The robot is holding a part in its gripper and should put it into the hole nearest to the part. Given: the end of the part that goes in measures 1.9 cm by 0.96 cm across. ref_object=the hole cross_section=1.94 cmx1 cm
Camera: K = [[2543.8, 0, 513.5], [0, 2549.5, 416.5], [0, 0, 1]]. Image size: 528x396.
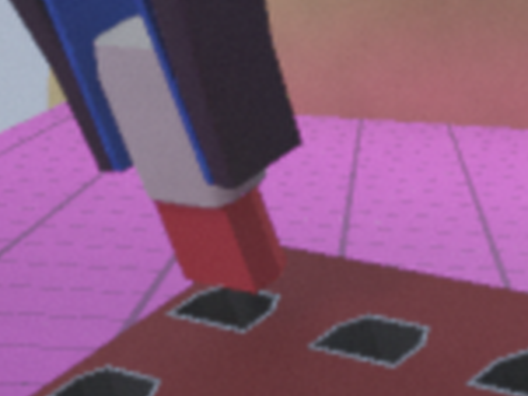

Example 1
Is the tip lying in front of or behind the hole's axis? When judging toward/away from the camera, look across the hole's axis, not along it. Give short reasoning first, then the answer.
Tip at (241, 272), hole at (228, 306)
Gap along the axis ≈ 8.0 mm
Pushed straight in, it lands at (256, 314)
Its miss has a component of 17.1 px toward the viewer
Scale that way ≈ 2.5 px/mm
Offset = 17.1 / 2.5 = 6.8 mm
Final answer: In front
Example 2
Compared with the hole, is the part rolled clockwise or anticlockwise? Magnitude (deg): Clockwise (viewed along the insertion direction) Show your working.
Across its tip, its midline runs from (220, 287) to (262, 258)
Matched to the hole, that would run from (220, 287) to (262, 258)
So it's rolled about 0°
Final answer: 0°
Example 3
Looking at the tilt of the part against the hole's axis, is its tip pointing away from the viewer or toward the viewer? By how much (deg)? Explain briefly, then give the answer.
If it were straight, the part would be seen about 66° from end-on
It's seen about 68° from end-on
Its tail end leans 68 - 66 = 2° away from the viewer, so its tip points toward the viewer
Final answer: Toward, 2°
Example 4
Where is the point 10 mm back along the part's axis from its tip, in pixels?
(220, 219)
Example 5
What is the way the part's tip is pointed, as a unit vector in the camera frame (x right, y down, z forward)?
[0.29, 0.84, 0.46]
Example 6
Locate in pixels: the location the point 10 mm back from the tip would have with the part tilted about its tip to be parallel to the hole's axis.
(221, 219)
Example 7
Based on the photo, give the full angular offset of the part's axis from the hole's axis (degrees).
2°
